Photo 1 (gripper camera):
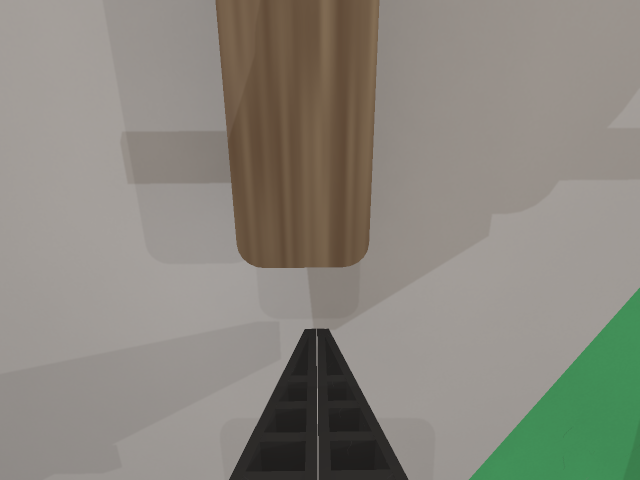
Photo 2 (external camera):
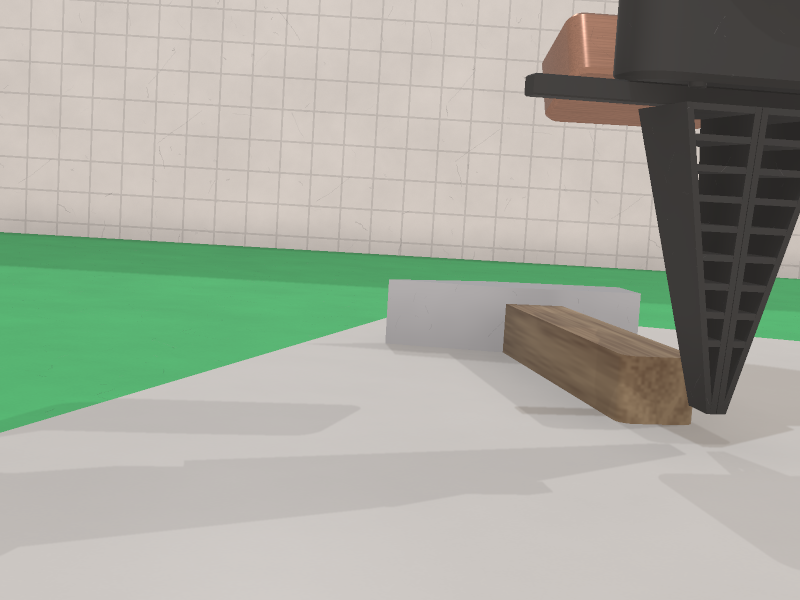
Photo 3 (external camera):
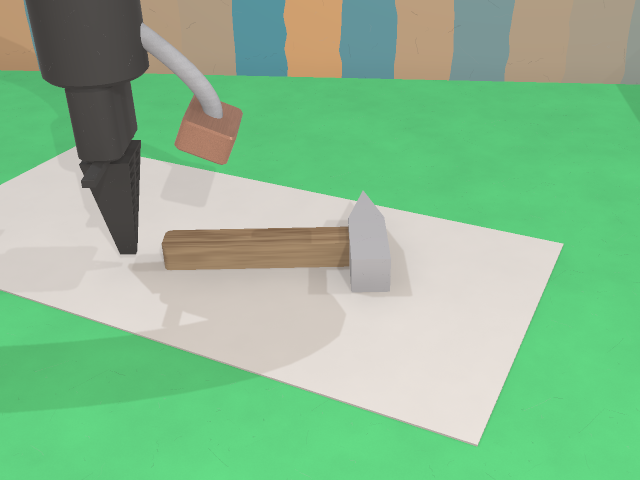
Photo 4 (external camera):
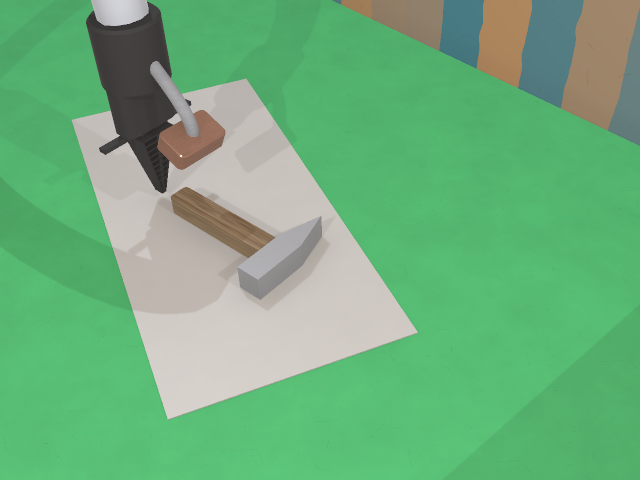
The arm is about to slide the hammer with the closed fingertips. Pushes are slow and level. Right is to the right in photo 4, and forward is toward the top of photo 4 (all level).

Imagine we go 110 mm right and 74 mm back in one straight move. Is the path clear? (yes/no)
no
